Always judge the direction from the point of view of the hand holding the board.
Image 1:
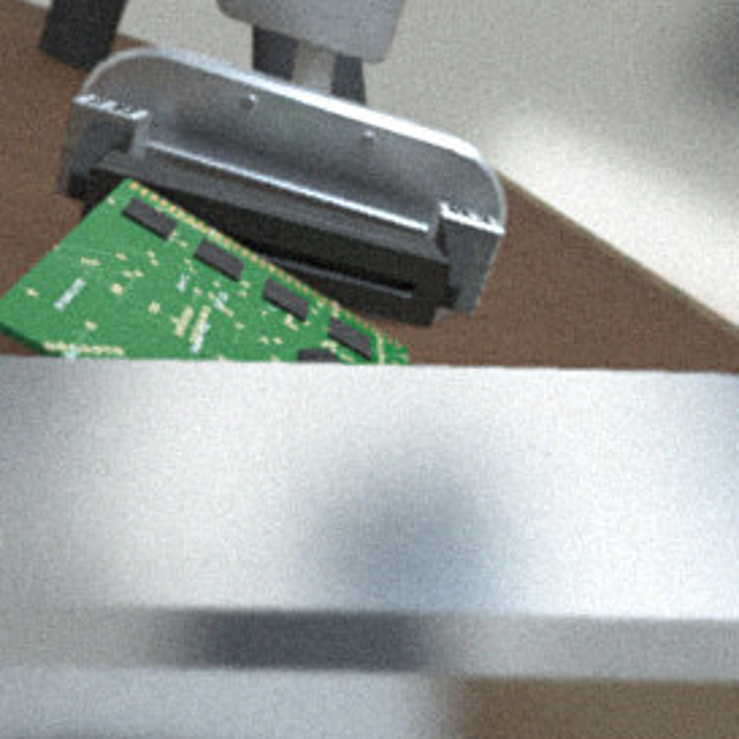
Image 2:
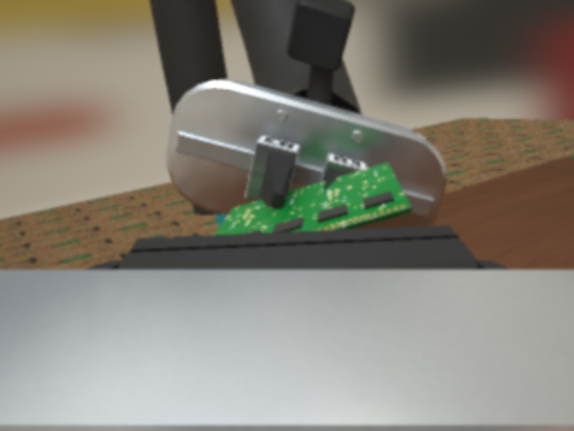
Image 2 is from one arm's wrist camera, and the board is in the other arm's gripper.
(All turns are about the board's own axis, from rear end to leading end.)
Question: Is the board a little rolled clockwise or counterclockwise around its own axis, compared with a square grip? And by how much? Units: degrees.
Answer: Clockwise, 31°
